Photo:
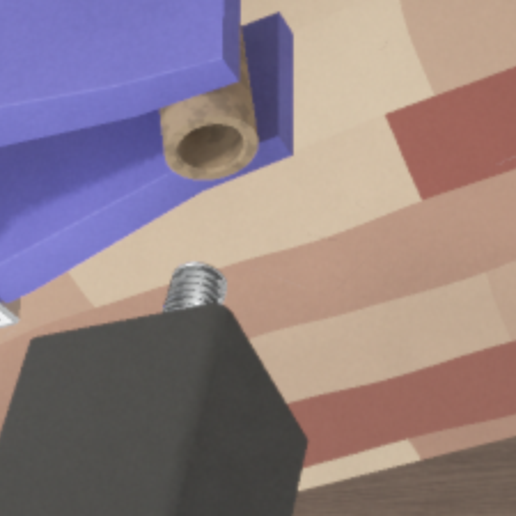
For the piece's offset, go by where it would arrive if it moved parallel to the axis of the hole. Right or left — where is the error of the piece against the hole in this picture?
Left

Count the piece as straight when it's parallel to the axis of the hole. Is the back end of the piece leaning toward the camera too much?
Yes

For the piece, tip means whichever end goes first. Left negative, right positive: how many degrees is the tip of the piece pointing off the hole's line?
16°

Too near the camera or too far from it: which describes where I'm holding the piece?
Too far from it.

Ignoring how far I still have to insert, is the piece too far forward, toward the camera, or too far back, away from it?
It's too far back.
